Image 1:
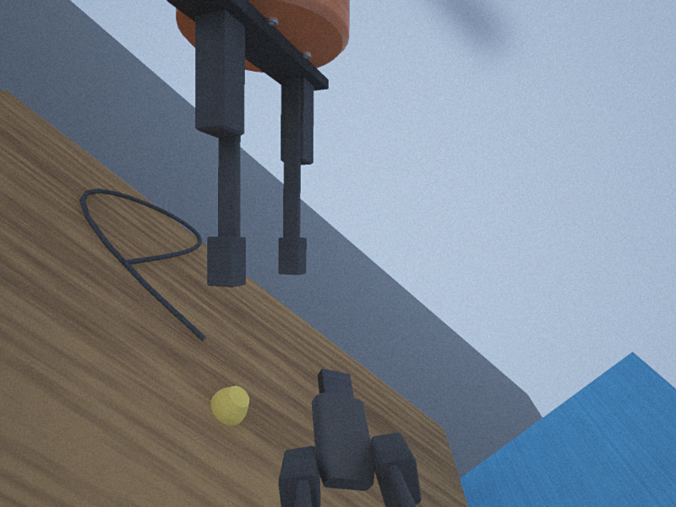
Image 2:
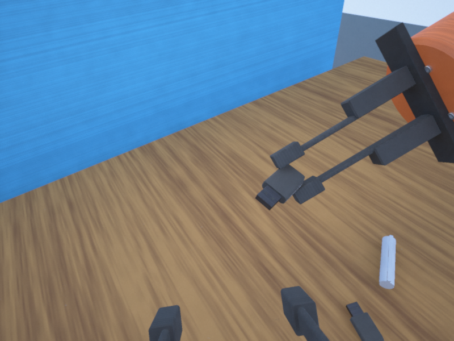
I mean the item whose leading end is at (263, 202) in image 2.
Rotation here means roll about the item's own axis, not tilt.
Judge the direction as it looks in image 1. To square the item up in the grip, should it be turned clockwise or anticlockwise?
Anticlockwise
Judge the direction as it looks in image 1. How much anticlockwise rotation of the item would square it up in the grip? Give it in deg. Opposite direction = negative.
29
